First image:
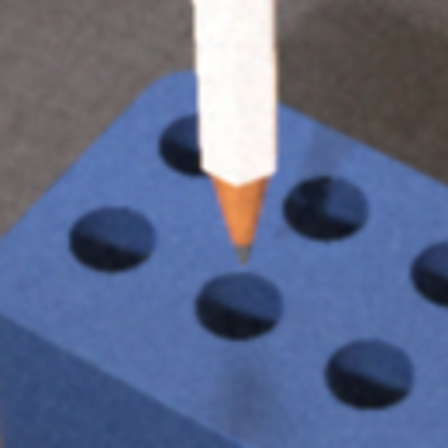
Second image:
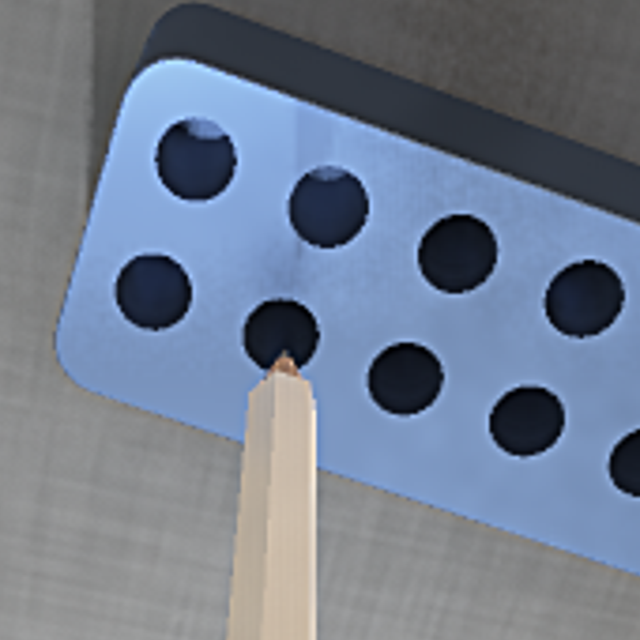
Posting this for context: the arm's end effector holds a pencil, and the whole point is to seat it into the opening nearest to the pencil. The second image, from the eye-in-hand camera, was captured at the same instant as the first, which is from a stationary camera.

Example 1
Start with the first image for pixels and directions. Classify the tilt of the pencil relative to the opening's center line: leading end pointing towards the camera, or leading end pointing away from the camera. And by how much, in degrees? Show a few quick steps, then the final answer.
If it were straight, the pencil would be seen about 41° from end-on
It's seen about 41° from end-on
Its rear end leans 41 - 41 = 0°
=> 0°

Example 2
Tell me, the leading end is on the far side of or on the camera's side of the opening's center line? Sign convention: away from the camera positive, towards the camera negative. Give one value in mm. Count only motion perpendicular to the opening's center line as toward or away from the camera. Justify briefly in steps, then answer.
The first image: leading end at (243, 262), opening at (239, 306)
The second image: leading end at (284, 355), opening at (280, 336)
Let g be the gap along the axis, d the offset away from the first image's camera, and s the offset to the right in the first image
s ≈ 0.7 mm
In the first image it looks 5.6 mm out along the axis: 0.65 g + 0.76 d = 5.6
In the second image it looks 2.8 mm out along the axis: 0.33 g - 0.9 d - 0.29 s = 2.8
Solving: g = 8.8 mm, d = -0.1 mm
=> -0.1
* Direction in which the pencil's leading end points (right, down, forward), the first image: [-0.02, 0.54, 0.84]
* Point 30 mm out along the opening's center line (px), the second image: (278, 408)
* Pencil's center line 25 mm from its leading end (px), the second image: (282, 417)
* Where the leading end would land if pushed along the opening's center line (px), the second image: (285, 335)
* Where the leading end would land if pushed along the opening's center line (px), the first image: (244, 306)
